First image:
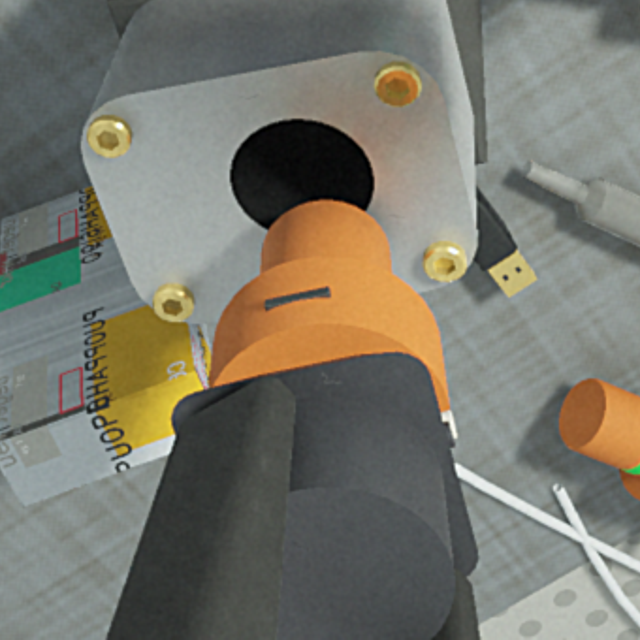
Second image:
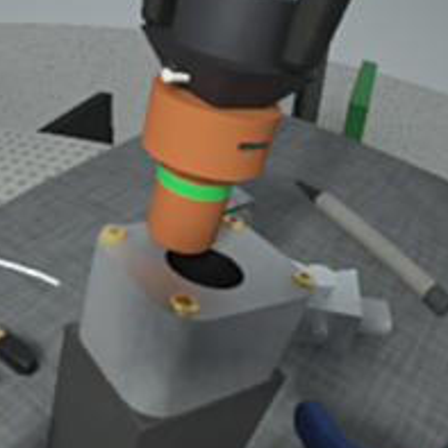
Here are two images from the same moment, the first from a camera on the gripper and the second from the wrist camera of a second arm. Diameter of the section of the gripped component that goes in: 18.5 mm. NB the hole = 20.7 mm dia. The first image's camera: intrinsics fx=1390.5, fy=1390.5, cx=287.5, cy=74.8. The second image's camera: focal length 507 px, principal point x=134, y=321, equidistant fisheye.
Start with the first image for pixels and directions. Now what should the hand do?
Tilt the gripped component's back end 4° left and 6° away from the camera, pivoting on its tip. Shift the gripped component 4.8 mm left and 9.7 mm towards the camera. Then slide it straight in.
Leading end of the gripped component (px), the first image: x=325, y=254
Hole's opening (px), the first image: x=301, y=180
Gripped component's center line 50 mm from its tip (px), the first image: x=328, y=492
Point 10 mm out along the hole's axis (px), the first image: x=295, y=222
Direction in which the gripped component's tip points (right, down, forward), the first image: [0.02, -0.41, 0.91]
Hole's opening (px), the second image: x=205, y=265
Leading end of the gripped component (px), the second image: x=180, y=232
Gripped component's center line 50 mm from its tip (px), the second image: x=230, y=45
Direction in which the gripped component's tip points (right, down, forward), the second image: [-0.16, 0.70, 0.70]
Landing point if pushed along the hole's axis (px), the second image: x=177, y=243
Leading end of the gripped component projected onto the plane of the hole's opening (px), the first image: x=327, y=239

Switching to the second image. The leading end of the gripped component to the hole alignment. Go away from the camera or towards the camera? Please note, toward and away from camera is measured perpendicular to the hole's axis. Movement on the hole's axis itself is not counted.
Towards

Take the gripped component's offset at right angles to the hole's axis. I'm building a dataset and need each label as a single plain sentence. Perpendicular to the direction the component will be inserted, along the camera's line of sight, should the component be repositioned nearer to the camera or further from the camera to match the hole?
It should be repositioned nearer to the camera.
